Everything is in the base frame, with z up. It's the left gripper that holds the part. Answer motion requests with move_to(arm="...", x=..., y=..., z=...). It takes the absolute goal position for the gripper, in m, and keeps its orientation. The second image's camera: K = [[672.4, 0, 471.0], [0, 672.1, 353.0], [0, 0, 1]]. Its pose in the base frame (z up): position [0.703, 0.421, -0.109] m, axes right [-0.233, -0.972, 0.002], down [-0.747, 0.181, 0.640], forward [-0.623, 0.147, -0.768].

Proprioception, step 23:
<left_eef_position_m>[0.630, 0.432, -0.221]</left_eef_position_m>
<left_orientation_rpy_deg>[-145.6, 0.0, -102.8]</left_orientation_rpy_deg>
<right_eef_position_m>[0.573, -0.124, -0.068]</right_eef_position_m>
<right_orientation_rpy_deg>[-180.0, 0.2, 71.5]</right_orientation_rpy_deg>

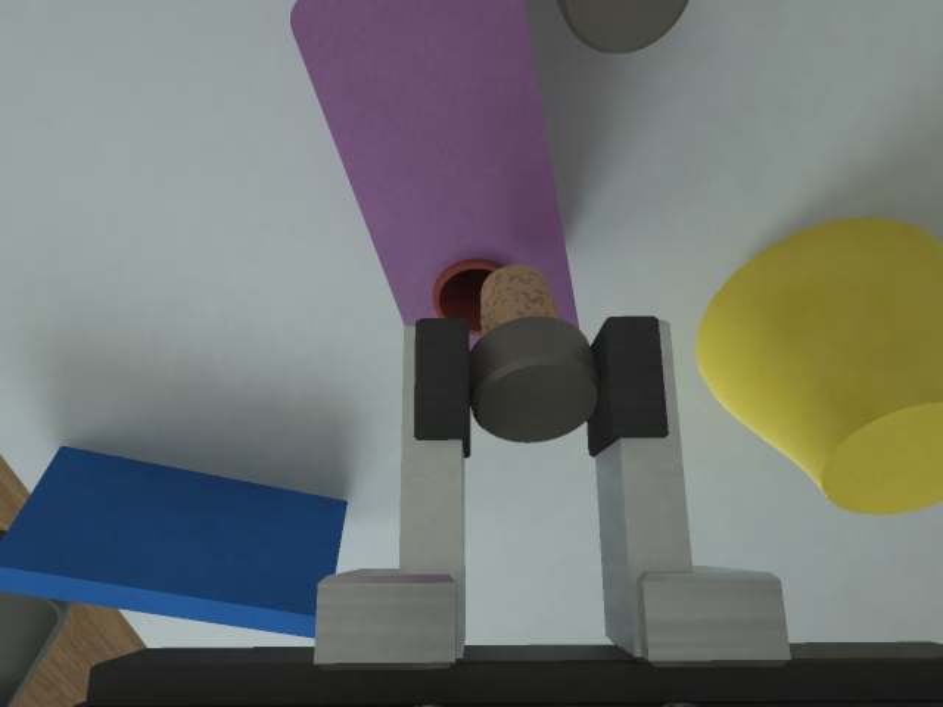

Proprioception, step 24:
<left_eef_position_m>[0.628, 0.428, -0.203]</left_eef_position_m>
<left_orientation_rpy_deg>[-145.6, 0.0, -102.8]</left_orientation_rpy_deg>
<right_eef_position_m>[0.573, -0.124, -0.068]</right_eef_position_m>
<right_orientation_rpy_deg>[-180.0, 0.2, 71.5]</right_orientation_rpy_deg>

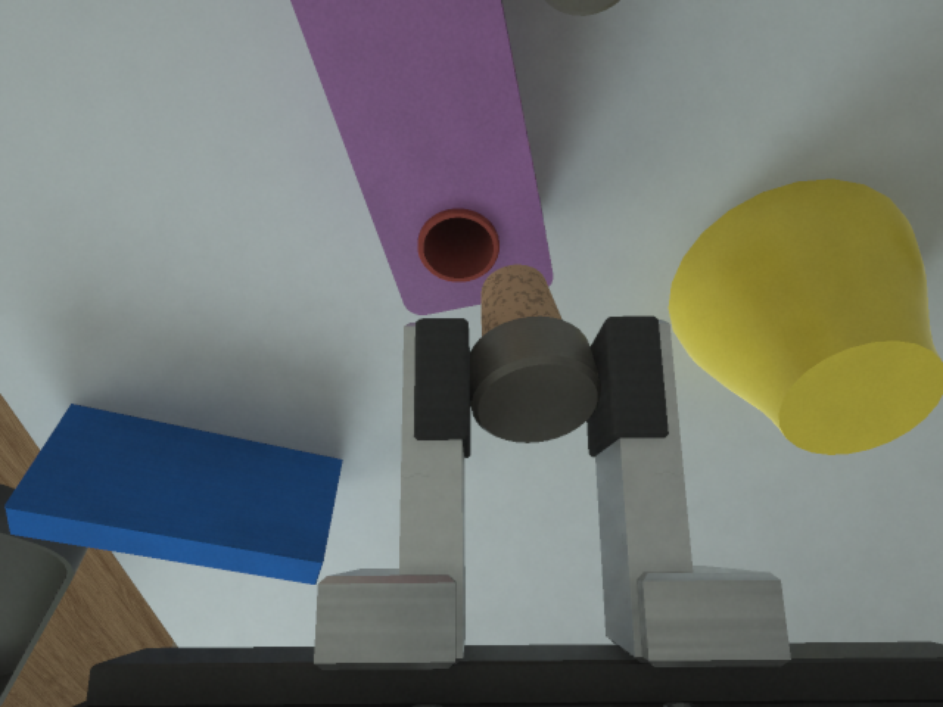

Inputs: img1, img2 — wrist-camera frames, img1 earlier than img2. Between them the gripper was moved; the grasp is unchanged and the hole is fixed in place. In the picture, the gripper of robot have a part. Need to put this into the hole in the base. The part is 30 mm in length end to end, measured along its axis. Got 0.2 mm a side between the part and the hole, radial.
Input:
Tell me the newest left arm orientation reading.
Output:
[-145.6, 0.0, -102.8]
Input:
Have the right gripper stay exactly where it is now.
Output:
move_to(arm="right", x=0.573, y=-0.124, z=-0.068)
